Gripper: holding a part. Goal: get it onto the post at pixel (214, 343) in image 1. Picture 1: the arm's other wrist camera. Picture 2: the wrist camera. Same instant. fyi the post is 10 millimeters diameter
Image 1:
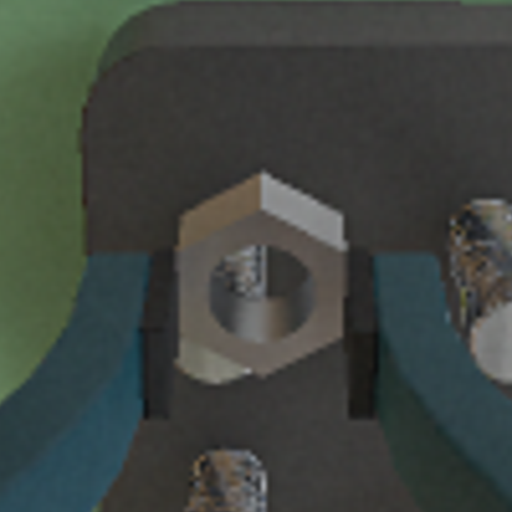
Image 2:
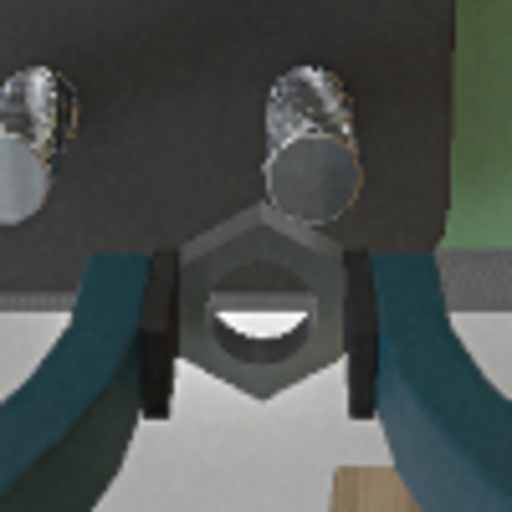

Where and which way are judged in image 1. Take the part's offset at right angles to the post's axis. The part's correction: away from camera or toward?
Away from the camera.

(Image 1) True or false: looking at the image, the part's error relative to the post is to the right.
True

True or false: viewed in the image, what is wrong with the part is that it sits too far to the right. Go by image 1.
True
